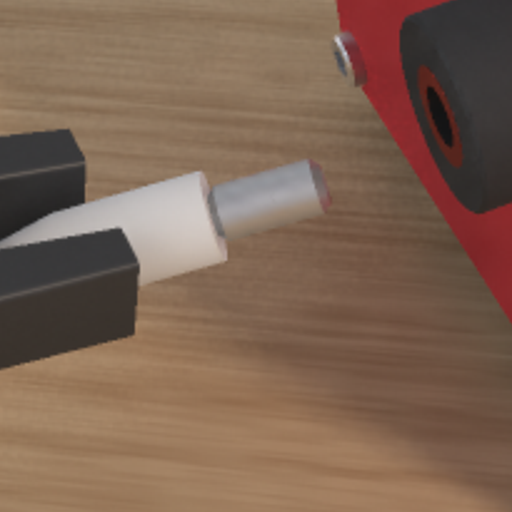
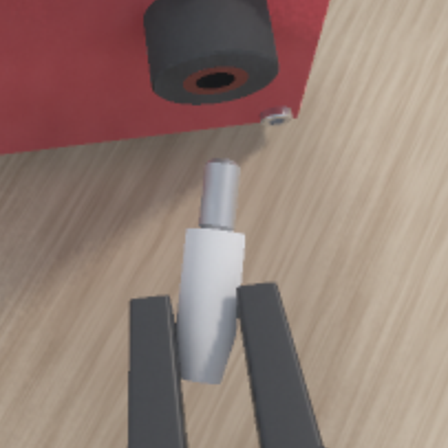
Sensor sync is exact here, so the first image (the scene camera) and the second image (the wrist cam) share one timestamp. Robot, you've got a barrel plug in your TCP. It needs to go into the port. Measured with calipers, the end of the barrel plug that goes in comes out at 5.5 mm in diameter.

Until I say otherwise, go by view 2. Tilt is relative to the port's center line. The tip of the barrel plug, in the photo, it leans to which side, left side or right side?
right
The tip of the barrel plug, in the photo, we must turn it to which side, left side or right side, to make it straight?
left
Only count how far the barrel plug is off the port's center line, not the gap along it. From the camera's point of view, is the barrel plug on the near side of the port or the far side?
The far side.
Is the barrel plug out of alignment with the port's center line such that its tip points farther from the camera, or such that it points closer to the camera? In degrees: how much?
7° closer
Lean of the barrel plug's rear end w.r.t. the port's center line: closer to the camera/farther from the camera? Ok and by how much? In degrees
7° farther
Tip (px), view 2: (223, 161)
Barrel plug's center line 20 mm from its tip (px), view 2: (209, 292)
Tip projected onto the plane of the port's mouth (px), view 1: (441, 140)
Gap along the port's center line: 12.0 mm
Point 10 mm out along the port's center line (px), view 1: (342, 152)
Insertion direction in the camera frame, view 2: [-0.11, -0.92, 0.39]
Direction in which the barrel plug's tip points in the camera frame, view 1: [0.96, -0.28, 0.00]
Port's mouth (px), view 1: (440, 116)
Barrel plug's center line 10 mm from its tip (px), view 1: (223, 212)
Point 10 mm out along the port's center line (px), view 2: (224, 140)
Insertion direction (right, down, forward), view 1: [0.91, -0.33, 0.26]
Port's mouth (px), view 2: (215, 80)
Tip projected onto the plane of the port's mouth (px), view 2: (212, 90)
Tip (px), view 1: (325, 183)
